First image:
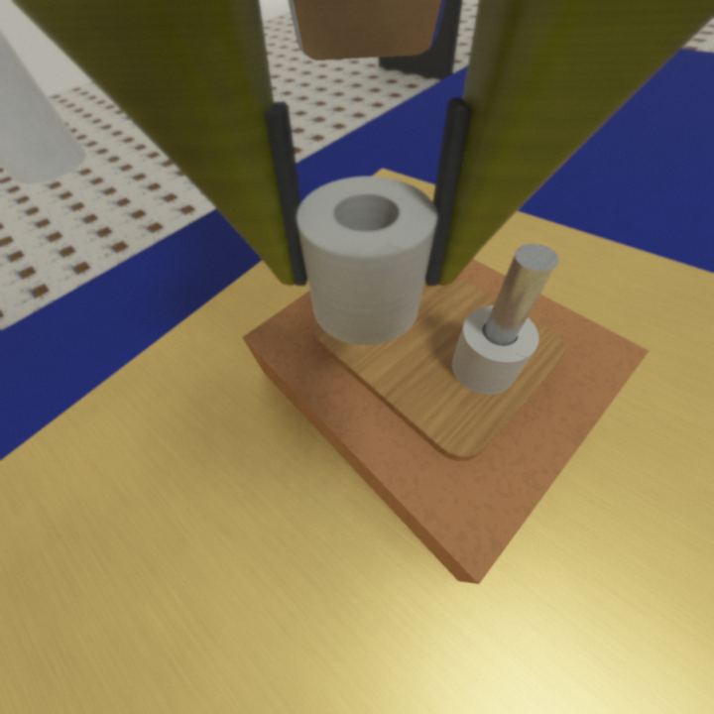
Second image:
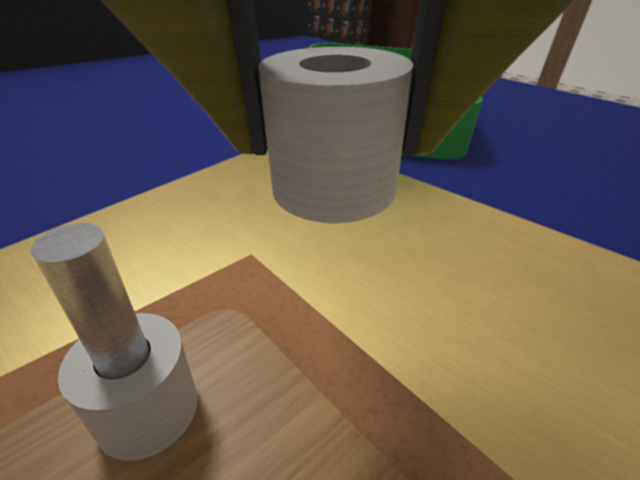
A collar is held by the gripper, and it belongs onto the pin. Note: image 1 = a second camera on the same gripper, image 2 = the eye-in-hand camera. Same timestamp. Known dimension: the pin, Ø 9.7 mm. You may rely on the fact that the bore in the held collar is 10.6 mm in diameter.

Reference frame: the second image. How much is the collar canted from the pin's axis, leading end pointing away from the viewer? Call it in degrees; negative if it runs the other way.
0
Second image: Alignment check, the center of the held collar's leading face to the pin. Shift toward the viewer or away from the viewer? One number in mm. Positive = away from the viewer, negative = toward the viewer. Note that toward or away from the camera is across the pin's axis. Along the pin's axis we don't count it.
-1.2
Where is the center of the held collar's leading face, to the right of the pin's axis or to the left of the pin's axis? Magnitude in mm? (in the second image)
43.3 mm right
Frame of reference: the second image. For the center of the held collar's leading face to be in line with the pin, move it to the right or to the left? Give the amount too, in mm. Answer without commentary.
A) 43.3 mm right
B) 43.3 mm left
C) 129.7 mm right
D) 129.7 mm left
B
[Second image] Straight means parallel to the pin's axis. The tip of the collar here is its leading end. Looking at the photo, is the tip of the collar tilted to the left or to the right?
To the right.
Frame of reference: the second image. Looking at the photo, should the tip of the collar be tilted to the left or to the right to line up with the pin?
To the left.
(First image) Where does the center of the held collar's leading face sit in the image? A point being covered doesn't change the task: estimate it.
(365, 304)
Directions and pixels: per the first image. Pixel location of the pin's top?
(536, 256)
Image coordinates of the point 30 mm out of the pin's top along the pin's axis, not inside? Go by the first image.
(610, 104)
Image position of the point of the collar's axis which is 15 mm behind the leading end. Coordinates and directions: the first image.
(366, 244)
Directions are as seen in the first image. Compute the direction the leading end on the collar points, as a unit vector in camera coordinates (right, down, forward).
[0.03, 0.56, 0.83]
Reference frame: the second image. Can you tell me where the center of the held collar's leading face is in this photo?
(334, 188)
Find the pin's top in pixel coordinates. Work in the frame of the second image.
(68, 241)
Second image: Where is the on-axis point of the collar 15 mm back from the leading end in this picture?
(334, 105)
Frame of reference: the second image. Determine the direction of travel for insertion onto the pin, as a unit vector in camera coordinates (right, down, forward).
[-0.04, 0.79, 0.61]
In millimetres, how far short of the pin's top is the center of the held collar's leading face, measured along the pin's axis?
2.7 mm
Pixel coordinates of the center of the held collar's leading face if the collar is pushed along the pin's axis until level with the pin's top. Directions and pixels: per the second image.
(333, 201)
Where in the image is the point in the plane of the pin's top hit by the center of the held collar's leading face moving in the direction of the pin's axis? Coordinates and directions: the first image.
(366, 312)
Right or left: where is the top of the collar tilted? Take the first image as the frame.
right
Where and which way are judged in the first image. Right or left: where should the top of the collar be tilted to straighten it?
left
